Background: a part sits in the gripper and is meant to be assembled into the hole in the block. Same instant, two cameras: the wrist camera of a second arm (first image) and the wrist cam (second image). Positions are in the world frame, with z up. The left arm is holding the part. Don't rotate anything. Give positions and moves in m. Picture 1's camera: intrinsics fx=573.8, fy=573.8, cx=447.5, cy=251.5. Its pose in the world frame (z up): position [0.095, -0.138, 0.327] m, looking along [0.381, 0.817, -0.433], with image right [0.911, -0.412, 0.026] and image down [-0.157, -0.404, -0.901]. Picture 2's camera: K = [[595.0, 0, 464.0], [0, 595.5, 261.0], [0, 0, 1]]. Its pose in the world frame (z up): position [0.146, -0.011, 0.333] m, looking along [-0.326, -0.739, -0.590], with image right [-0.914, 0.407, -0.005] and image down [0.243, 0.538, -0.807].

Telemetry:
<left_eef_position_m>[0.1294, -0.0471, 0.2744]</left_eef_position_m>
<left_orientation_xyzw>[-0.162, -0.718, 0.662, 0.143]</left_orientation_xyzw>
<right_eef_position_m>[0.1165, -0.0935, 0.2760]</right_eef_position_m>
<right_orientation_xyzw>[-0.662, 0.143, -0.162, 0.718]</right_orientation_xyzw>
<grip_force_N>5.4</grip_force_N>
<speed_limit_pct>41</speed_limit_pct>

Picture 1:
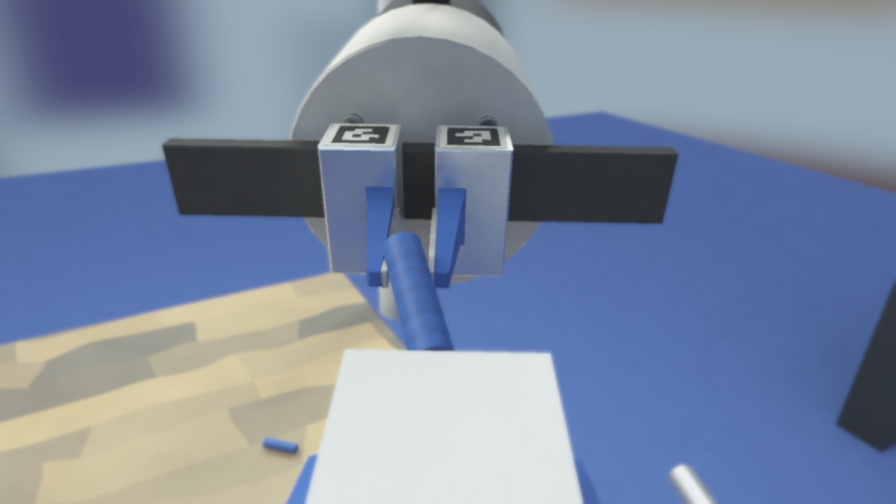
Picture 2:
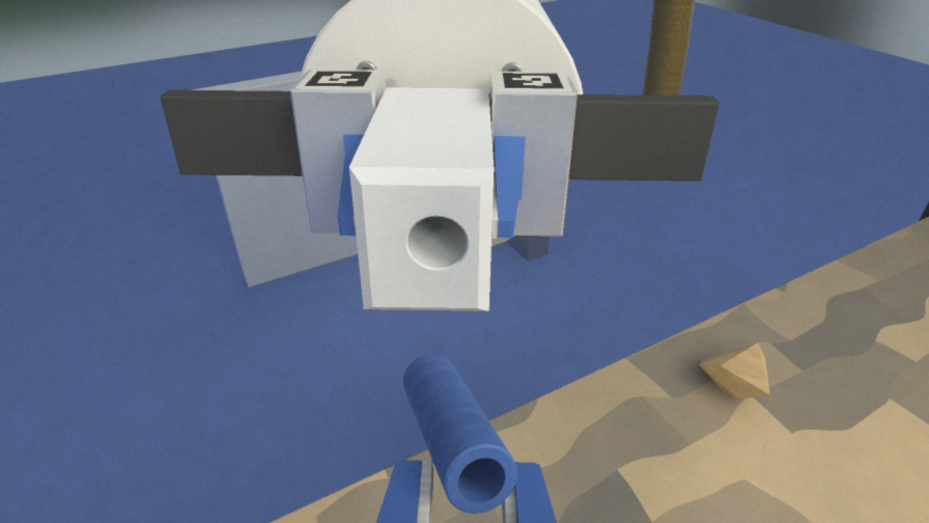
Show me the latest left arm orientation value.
[-0.162, -0.718, 0.662, 0.143]
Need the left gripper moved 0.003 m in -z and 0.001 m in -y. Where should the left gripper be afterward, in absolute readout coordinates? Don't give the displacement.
[0.1294, -0.0481, 0.2714]
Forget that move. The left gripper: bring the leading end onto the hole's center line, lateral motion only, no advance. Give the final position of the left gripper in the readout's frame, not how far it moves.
[0.1290, -0.0478, 0.2839]
